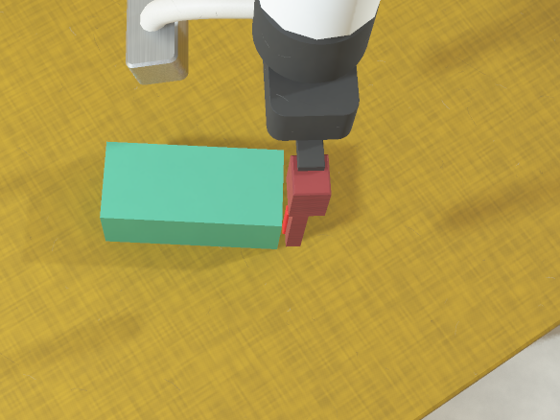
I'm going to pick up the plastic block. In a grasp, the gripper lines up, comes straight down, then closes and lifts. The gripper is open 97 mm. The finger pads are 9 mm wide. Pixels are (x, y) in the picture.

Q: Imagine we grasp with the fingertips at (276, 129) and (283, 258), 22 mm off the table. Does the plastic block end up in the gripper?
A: Yes
